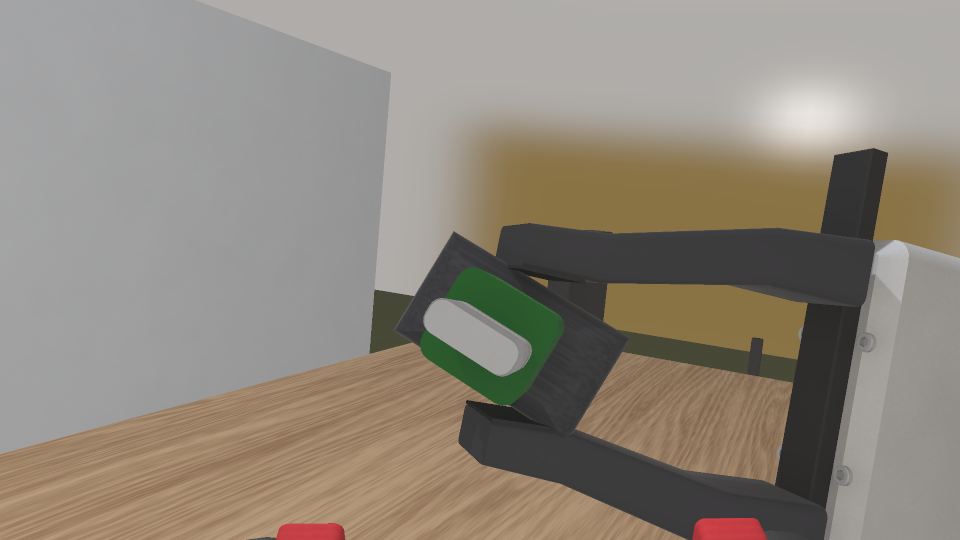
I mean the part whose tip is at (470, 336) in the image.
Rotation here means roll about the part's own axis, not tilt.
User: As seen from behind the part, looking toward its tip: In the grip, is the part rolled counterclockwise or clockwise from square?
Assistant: Counterclockwise
